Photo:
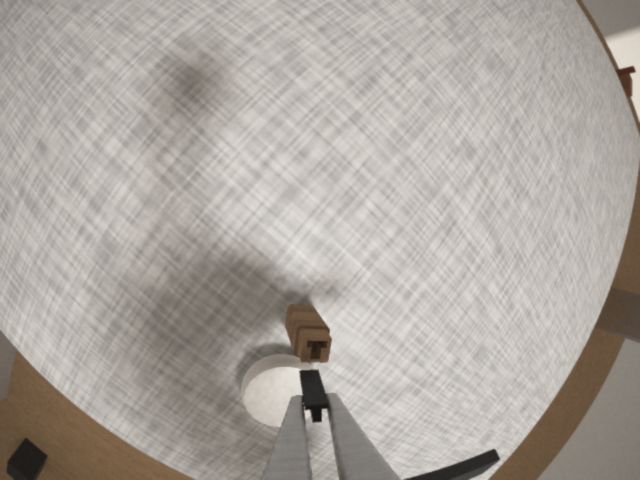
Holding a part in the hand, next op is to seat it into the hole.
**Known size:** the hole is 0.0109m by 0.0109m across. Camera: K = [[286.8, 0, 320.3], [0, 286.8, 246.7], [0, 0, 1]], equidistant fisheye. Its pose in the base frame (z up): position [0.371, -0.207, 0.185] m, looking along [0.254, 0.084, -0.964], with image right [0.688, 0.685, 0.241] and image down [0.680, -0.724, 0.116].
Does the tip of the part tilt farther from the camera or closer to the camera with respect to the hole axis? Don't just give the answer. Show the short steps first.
If it were straight, the part would be seen about 35° from end-on
It's seen about 28° from end-on
Its back end leans 35 - 28 = 7° closer to the camera, so its tip points farther from the camera
So: farther
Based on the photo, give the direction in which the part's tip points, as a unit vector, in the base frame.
[0.14, 0.01, -0.99]
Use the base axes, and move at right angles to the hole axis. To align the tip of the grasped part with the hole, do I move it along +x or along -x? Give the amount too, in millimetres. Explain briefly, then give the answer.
Move right ≈ 9.4 mm, along [0.43, 0.90, 0.00]
Move farther from the camera ≈ -6.2 mm, along [0.90, -0.43, 0.00]
x: 9.4 × 0.43 + -6.2 × 0.9 = -1.5 mm
So: -x, 1.5 mm
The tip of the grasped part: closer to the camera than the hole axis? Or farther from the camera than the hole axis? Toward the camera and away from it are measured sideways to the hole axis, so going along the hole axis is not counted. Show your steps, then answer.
Tip at (308, 377), hole at (316, 350)
Gap along the axis ≈ 12.3 mm
Pushed straight in, it lands at (304, 365)
Its miss has a component of 9.7 px farther from the camera
Scale that way ≈ 1.57 px/mm
Offset = 9.7 / 1.57 = 6.2 mm
So: farther
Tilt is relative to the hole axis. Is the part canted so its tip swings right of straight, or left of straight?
Right
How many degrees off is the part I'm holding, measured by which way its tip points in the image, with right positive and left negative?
4°
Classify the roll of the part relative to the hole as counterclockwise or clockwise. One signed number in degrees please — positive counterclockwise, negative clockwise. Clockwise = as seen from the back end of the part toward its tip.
8
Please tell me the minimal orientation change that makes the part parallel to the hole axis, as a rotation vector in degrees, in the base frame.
[0, 8, 0]
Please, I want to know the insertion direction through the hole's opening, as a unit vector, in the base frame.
[0.00, 0.00, -1.00]
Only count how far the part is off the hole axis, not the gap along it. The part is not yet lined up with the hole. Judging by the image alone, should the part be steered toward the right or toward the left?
Toward the right
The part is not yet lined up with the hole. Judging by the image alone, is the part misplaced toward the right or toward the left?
Toward the left
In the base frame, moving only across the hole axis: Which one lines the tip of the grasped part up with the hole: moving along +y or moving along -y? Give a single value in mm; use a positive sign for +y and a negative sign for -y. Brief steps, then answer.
Move right ≈ 9.4 mm, along [0.43, 0.90, 0.00]
Move farther from the camera ≈ -6.2 mm, along [0.90, -0.43, 0.00]
y: 9.4 × 0.9 + -6.2 × -0.43 = 11.1 mm
So: 11.1
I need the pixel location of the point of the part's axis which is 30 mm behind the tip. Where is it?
(316, 409)
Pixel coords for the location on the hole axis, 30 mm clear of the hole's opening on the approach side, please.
(331, 379)
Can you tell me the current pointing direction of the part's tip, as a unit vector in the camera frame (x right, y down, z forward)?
[-0.14, -0.02, 0.99]
